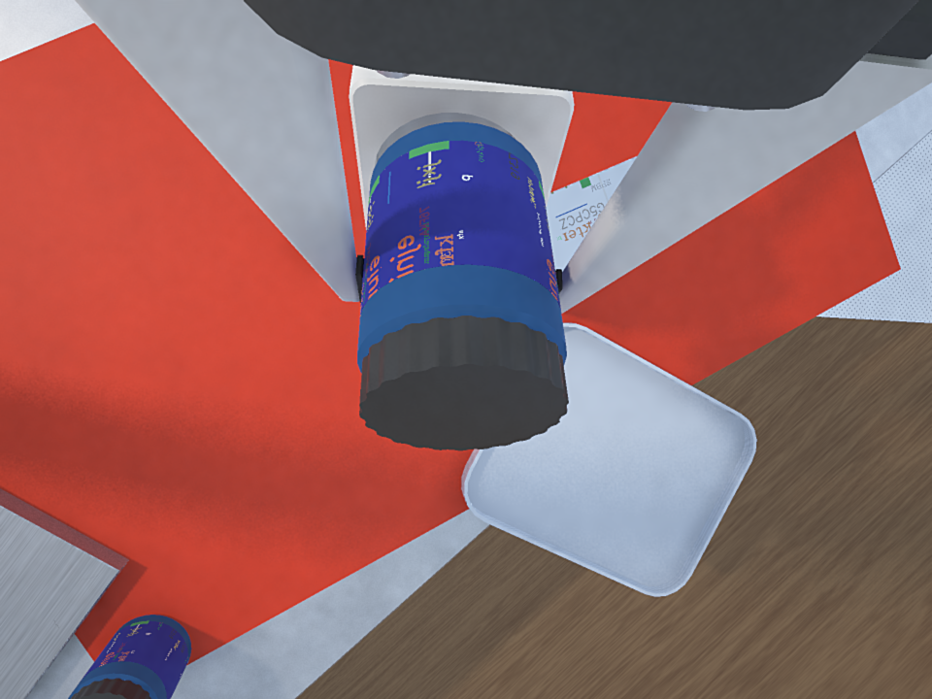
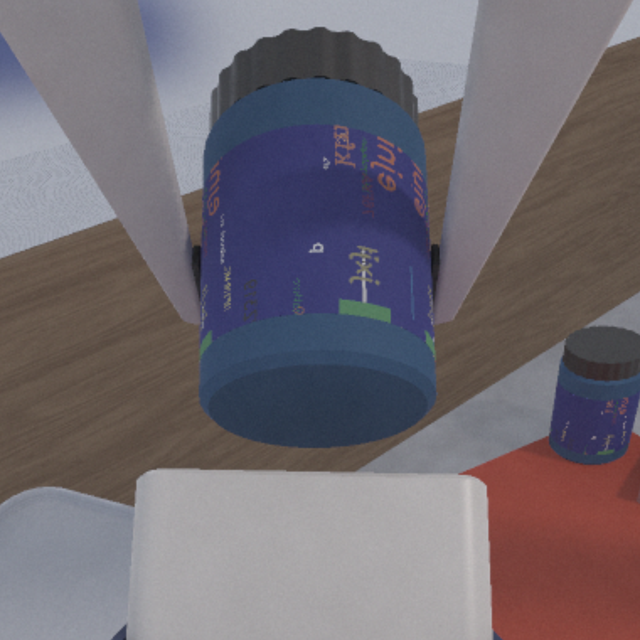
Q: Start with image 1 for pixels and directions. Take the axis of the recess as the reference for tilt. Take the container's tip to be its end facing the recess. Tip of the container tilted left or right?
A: Left
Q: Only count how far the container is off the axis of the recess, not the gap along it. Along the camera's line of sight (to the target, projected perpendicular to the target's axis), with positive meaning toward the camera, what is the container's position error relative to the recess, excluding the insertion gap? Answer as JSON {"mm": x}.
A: {"mm": 15}
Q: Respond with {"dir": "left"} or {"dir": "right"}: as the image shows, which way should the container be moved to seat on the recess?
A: {"dir": "left"}
